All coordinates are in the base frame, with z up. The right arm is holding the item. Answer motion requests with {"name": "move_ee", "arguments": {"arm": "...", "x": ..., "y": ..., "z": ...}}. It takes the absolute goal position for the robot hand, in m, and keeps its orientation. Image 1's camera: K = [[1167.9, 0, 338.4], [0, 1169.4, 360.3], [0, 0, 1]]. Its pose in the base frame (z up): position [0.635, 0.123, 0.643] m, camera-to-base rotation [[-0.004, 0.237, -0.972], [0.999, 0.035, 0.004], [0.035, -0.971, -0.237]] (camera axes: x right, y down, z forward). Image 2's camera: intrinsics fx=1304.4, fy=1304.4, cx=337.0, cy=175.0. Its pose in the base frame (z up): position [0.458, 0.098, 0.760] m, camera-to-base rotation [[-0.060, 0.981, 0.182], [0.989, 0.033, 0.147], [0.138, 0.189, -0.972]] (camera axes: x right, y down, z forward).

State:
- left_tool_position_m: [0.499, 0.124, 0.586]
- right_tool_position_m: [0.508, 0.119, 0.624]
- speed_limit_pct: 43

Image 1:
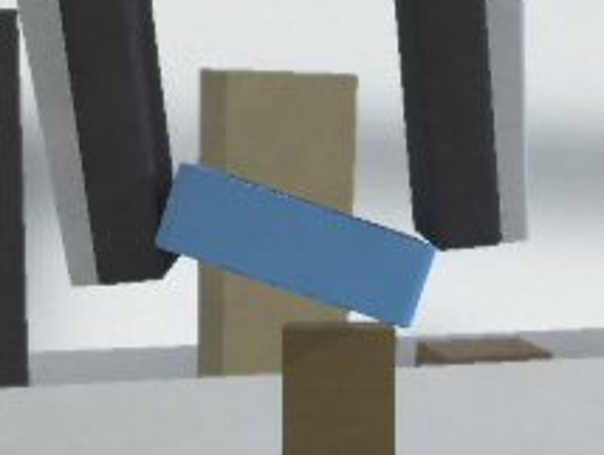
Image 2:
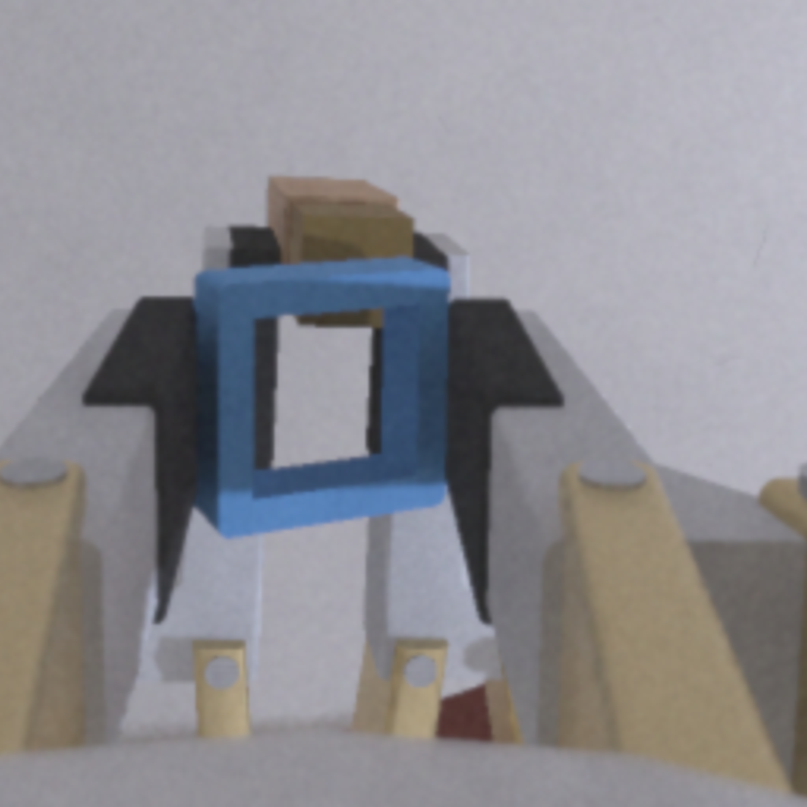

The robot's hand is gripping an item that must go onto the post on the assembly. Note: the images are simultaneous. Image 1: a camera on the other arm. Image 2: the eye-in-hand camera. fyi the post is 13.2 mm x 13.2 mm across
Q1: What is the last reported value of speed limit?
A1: 43%
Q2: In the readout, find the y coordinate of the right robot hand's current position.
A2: 0.119
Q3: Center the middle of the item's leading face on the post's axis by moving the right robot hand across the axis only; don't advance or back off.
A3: {"name": "move_ee", "arguments": {"arm": "right", "x": 0.496, "y": 0.125, "z": 0.623}}
